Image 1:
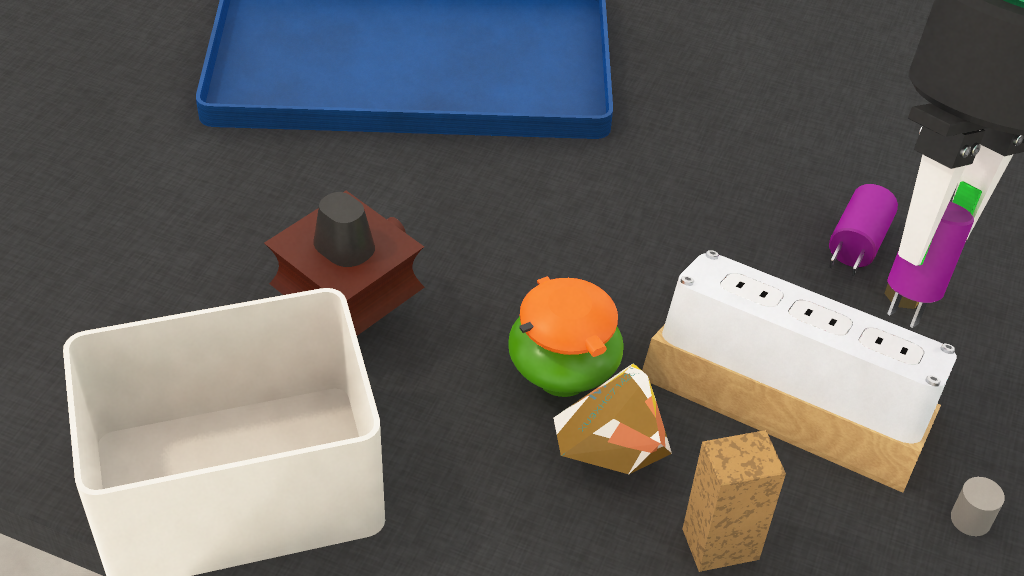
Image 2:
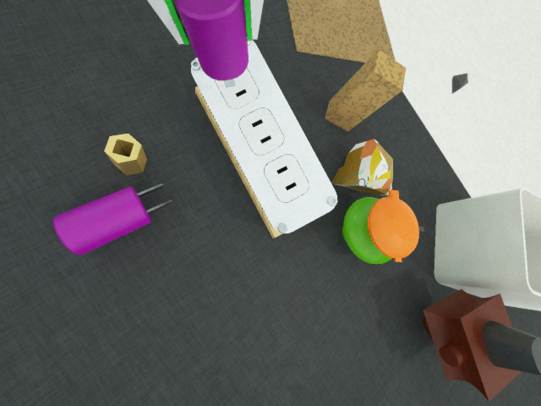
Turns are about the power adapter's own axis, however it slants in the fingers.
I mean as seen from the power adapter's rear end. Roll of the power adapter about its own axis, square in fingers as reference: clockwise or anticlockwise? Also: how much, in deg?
anticlockwise, 6°
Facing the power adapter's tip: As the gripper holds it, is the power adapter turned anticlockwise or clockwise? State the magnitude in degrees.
clockwise, 6°
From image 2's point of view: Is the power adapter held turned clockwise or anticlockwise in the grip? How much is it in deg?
anticlockwise, 6°
